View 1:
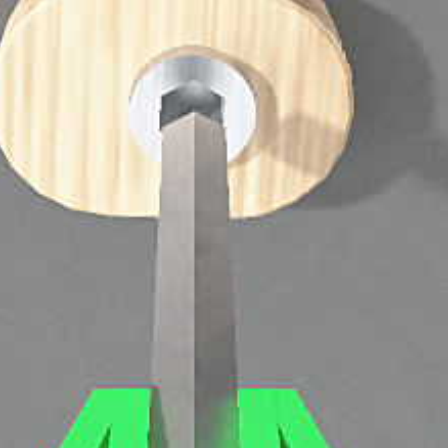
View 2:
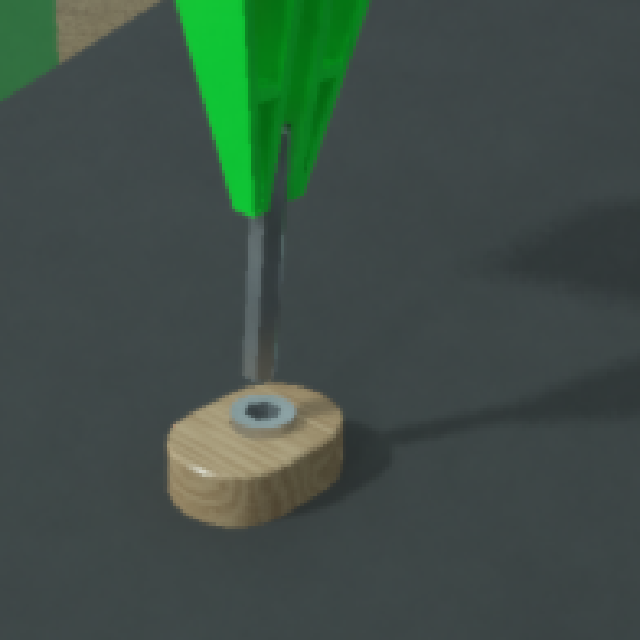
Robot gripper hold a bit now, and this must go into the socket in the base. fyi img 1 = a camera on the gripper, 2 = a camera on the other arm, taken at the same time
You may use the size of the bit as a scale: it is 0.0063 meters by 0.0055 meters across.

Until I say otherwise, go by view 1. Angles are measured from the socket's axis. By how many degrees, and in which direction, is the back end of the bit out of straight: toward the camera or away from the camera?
4°, away from the camera
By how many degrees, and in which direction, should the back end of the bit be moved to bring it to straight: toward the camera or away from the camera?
4°, toward the camera
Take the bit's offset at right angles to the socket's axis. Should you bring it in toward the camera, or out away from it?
Out away from it
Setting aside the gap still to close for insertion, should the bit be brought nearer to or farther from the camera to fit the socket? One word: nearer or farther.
farther
